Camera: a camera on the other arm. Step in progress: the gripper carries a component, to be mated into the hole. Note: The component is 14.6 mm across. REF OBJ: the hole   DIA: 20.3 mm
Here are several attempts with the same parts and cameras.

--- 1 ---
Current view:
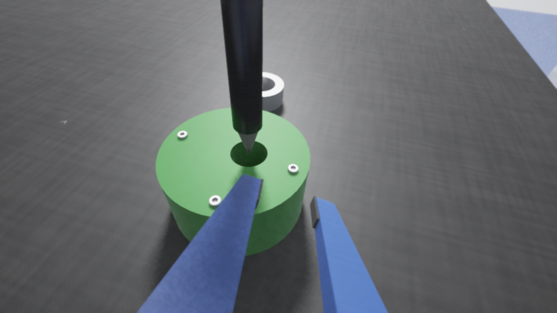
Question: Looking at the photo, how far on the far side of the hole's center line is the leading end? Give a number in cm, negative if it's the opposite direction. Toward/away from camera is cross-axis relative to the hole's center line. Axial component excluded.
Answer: 0.00
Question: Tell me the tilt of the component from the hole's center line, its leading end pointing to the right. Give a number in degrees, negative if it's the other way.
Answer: 0
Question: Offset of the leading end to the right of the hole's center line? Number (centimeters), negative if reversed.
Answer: 0.00
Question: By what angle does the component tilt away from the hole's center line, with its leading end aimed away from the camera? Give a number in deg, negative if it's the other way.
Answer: 0
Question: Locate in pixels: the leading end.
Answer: (249, 152)
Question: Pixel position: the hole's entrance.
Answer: (249, 153)

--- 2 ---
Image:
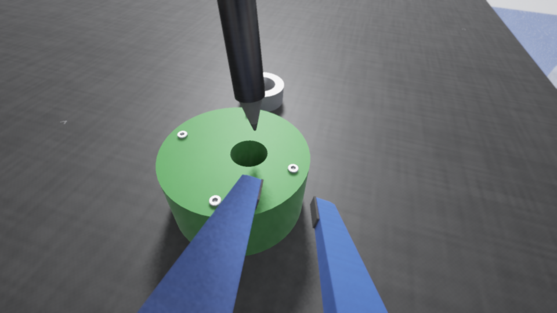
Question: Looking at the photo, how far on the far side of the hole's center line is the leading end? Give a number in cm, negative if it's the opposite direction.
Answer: 0.30
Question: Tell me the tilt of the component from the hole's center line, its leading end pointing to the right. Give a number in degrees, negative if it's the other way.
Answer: 5
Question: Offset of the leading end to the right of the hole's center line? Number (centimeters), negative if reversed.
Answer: 0.36
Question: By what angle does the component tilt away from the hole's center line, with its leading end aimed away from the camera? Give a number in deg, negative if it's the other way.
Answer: -7
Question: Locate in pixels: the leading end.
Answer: (254, 130)
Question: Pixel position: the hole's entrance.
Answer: (249, 153)

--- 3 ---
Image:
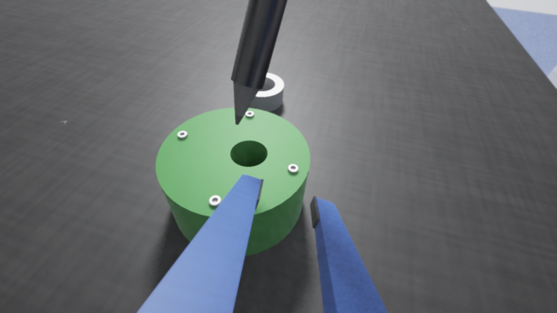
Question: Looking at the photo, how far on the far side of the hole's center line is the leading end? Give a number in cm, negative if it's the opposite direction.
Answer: -0.40
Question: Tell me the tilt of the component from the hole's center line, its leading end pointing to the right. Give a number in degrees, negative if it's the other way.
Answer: -17
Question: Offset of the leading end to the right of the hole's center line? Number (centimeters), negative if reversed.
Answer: -0.51
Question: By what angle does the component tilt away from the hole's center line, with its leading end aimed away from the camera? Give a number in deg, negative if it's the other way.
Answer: -20
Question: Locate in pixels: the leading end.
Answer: (236, 124)
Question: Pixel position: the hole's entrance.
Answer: (249, 153)

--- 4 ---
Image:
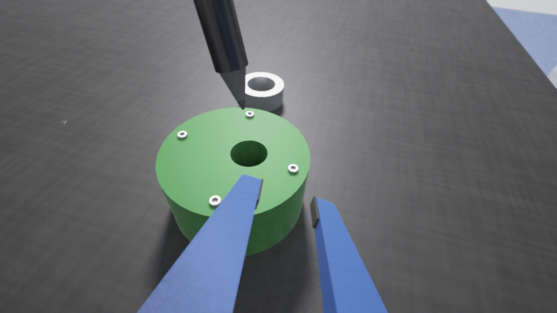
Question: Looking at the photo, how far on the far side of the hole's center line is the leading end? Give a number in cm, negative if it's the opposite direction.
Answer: 0.09
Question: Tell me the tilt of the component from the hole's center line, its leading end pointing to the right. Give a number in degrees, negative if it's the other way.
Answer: 11
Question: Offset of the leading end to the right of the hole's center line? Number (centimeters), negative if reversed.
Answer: -0.17
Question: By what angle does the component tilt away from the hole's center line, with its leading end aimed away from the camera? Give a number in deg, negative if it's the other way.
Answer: -14
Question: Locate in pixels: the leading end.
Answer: (243, 109)
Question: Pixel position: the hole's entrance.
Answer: (249, 153)

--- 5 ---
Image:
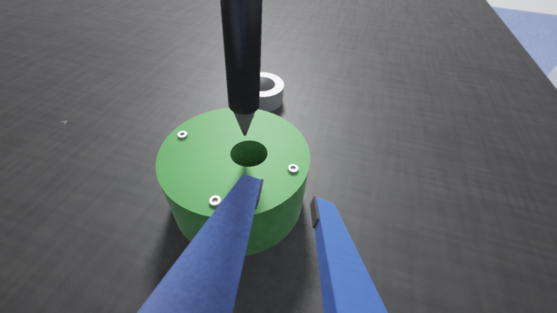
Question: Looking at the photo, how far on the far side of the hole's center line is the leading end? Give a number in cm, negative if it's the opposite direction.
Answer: 0.32
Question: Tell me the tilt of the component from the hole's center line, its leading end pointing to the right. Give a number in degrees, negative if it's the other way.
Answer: -1
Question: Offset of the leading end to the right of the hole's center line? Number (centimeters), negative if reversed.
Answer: -0.17
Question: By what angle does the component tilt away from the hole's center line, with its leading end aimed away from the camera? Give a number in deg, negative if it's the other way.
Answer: 2
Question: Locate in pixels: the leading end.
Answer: (244, 135)
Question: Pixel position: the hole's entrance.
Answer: (249, 153)

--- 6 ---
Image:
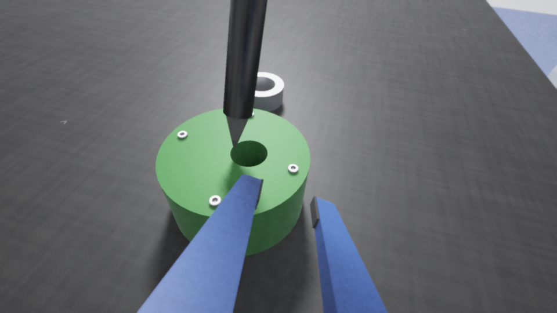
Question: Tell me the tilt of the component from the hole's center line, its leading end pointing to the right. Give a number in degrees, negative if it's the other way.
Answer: -9
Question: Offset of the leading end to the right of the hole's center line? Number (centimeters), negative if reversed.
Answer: -0.75
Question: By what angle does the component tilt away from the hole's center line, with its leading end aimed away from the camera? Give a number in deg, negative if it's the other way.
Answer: -13
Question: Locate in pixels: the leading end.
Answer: (234, 146)
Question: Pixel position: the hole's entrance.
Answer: (249, 153)

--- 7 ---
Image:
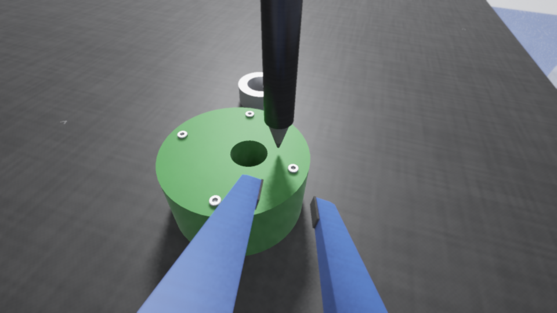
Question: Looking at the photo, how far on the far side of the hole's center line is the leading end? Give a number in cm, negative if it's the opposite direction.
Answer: 0.13
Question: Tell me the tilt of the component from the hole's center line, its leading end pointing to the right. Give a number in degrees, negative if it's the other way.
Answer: 2
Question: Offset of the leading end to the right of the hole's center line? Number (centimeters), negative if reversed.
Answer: 1.58
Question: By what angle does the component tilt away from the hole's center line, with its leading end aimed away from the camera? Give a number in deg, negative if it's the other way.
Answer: 2
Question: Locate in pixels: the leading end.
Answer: (278, 147)
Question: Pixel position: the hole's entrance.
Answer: (249, 153)

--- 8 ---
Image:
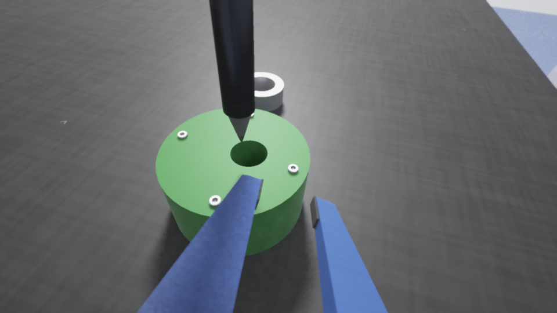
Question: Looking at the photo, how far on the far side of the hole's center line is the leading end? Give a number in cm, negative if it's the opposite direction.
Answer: -0.29
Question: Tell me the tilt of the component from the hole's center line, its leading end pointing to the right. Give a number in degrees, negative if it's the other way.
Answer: 0
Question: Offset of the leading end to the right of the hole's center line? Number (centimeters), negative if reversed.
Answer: -0.35
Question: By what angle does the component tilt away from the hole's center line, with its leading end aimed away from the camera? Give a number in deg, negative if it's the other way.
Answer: 0
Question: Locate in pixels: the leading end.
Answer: (241, 140)
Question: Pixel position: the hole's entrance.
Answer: (249, 153)
